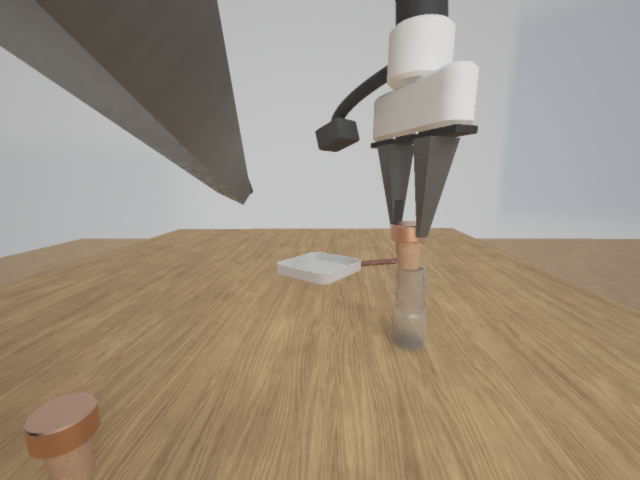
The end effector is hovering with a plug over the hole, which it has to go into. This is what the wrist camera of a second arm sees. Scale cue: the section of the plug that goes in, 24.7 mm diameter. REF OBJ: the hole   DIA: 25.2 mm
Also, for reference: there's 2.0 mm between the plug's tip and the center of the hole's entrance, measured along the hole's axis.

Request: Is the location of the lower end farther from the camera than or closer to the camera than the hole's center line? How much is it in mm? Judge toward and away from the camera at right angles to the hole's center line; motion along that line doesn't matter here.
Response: Can't tell exactly from this view: probably between 12 mm closer and 4 mm farther. A closer look or another angle would help.
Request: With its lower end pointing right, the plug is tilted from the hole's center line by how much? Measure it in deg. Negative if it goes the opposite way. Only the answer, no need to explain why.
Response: 2
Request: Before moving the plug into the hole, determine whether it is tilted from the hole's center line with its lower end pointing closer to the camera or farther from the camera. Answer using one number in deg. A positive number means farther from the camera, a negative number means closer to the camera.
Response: 1
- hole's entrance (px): (411, 267)
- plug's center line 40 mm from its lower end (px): (408, 228)
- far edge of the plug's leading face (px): (408, 263)
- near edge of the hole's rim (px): (411, 271)
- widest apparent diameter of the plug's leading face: 21 px
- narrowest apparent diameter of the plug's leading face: 6 px
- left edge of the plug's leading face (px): (397, 266)
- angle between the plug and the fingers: 3°
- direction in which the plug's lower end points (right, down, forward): [0.05, 0.98, 0.21]
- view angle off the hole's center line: 74°
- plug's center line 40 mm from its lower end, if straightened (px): (409, 228)
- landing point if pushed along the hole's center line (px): (407, 268)
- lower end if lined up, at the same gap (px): (411, 265)
